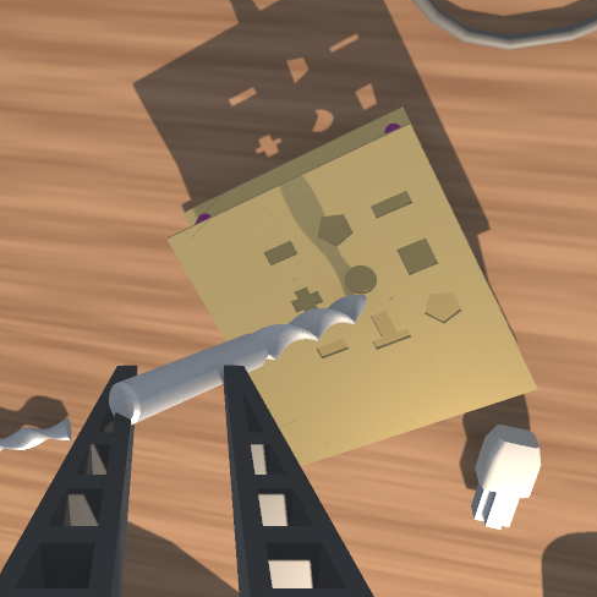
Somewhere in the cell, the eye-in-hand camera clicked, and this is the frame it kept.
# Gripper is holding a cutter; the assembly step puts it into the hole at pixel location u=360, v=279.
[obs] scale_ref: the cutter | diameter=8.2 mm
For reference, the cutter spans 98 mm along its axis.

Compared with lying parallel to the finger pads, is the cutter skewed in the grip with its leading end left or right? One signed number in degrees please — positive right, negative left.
40
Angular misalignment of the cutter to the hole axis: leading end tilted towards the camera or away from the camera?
Away
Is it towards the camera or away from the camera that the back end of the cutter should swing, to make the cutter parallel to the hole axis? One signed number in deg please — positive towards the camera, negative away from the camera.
-14
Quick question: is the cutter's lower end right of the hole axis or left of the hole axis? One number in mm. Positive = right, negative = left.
-1.0
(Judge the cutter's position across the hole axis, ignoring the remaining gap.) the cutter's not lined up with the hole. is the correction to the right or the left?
to the right
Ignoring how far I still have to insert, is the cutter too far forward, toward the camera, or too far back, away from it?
It's too far back.
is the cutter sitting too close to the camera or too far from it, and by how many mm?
too far from the camera, 7.4 mm
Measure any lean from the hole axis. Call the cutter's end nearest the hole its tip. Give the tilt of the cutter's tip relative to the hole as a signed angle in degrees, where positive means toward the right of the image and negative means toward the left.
+27°
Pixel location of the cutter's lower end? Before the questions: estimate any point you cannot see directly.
(358, 306)
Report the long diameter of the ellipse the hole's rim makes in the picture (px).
32
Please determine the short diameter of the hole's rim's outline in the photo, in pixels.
29
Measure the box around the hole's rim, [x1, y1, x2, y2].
[344, 265, 376, 294]
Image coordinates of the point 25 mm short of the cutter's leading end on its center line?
(315, 324)
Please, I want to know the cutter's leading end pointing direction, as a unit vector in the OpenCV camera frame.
[0.64, -0.10, 0.76]
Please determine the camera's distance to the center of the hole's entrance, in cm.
21.8 cm
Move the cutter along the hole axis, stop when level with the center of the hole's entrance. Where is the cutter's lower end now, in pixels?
(358, 302)
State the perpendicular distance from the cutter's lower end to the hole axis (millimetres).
7.5
